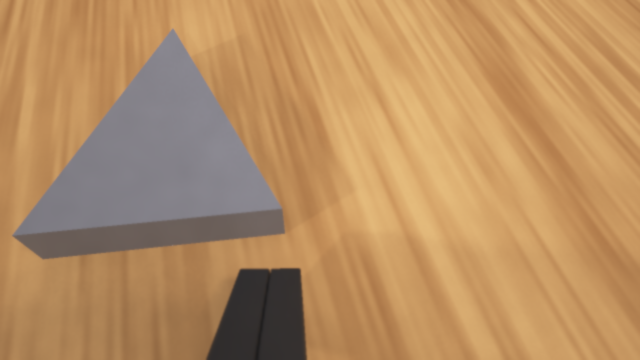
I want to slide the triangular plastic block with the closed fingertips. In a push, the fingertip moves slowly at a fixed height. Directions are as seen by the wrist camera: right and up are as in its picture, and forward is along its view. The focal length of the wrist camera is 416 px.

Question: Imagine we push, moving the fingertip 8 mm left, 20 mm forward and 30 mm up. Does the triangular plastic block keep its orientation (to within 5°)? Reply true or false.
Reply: false
